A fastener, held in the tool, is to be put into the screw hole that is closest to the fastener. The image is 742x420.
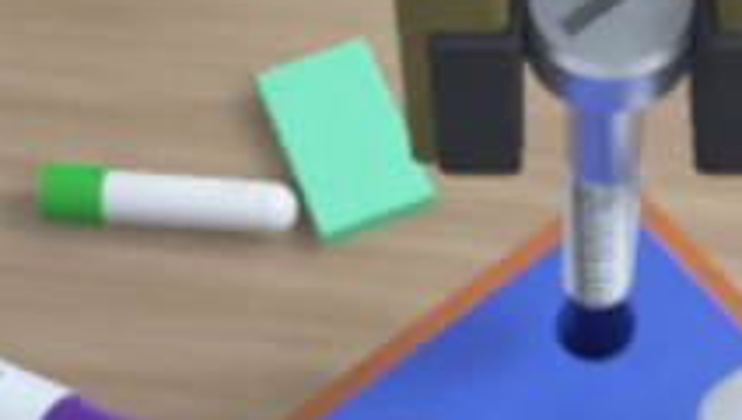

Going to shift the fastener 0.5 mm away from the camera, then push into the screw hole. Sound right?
No. That move goes the wrong way. Shift the fastener 0.5 mm toward the camera. Then guide it straight in.
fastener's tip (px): (596, 277)
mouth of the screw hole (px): (592, 323)
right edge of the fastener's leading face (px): (630, 279)
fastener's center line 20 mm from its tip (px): (601, 186)
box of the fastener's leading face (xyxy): [563, 247, 630, 307]
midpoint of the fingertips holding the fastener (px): (606, 101)
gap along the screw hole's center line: 11.1 mm
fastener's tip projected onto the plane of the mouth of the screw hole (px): (594, 319)
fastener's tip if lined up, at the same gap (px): (595, 281)
